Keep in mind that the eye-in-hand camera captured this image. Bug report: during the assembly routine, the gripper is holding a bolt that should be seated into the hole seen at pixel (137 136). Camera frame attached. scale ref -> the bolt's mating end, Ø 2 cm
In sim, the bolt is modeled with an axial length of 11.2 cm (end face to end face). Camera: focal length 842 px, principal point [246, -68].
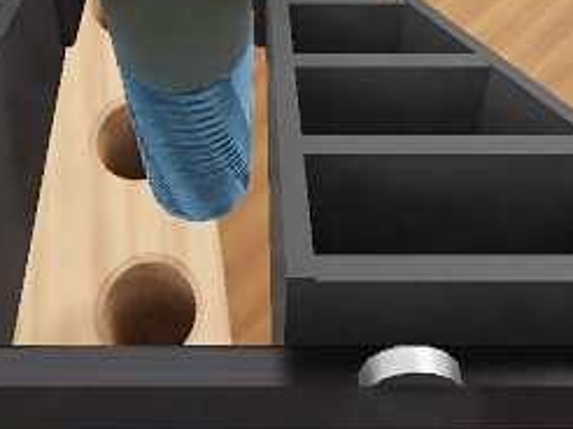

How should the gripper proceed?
Move the bolt 11.4 mm left and 25.9 mm away from the camera. Then slide it straight in.
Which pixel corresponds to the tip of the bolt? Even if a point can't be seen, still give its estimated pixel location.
[200, 172]
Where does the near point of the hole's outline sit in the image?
[145, 176]
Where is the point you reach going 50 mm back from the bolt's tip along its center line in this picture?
[184, 50]
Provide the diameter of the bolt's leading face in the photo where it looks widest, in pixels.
95 px
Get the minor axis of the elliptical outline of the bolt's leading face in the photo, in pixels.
90 px
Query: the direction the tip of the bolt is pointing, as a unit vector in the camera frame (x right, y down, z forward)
[0.00, 0.58, 0.81]
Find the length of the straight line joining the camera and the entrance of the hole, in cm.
21.3 cm
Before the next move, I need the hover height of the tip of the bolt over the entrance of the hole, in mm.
37.1 mm
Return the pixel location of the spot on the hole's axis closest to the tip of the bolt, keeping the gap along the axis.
[118, 68]
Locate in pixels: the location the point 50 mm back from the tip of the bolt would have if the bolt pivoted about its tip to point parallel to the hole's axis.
[184, 50]
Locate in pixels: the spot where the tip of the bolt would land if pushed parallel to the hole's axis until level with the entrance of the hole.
[207, 229]
